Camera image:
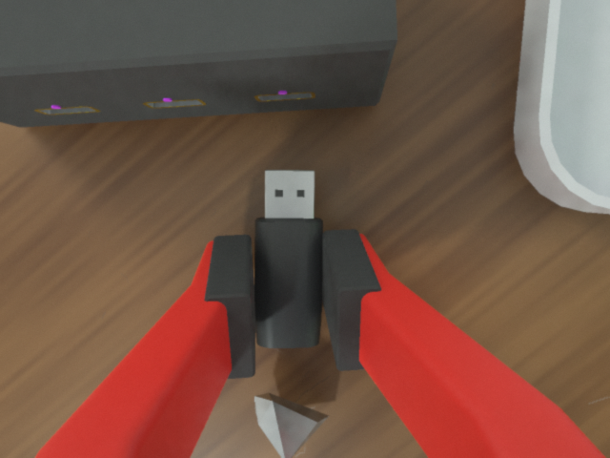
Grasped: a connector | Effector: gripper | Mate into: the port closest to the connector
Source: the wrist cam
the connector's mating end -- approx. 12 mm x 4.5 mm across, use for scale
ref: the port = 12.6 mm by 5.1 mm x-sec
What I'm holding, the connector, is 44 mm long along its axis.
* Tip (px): (289, 169)
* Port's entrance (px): (285, 96)
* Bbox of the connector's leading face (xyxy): [265, 169, 314, 170]
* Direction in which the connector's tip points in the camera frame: [0.01, -1.00, -0.10]
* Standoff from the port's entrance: 17.3 mm
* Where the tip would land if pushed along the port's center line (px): (286, 99)
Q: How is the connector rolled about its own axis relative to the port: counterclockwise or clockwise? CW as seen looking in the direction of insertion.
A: Clockwise
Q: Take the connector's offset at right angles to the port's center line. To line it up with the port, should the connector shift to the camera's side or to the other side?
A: the camera's side
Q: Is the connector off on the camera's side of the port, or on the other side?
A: the other side
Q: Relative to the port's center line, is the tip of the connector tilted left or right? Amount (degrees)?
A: 3.3° right
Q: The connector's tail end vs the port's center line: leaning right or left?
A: Left
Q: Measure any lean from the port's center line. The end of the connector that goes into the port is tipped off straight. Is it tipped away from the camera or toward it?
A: toward
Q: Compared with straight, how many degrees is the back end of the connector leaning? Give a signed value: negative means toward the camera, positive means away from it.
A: +5.0°
